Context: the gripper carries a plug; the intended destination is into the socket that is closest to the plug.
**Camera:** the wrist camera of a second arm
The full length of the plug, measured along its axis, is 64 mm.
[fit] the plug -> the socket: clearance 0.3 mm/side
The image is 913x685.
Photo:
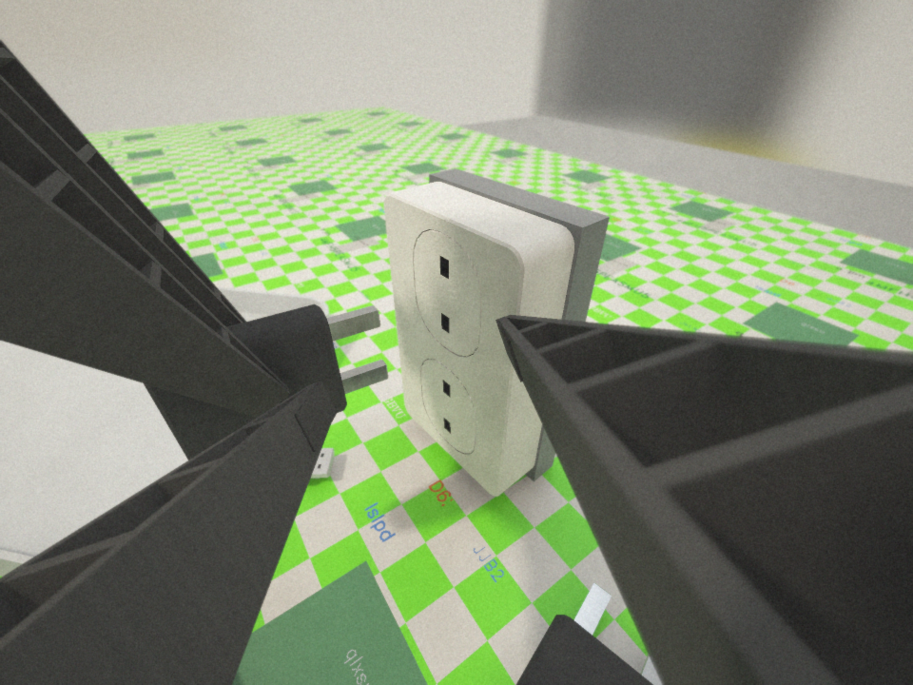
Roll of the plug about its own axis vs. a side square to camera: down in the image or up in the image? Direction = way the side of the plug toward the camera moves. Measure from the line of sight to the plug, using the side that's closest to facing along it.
down
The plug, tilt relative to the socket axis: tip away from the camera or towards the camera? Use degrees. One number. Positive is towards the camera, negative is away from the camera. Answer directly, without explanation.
+8
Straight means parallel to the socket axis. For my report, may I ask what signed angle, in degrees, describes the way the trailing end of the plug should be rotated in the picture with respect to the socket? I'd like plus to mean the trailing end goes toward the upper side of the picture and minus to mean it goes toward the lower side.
-7°
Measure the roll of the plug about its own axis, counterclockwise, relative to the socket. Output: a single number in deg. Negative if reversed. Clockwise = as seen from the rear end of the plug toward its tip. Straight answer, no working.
+3
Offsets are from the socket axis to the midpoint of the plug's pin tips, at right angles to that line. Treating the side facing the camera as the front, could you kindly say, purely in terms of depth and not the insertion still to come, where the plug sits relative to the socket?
Behind it
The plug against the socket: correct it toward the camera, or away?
toward the camera
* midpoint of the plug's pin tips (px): (382, 343)
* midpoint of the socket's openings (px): (444, 296)
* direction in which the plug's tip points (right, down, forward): [0.87, -0.30, 0.40]
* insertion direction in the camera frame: [0.76, -0.39, 0.52]
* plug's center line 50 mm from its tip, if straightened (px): (229, 413)
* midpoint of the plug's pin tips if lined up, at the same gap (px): (389, 320)
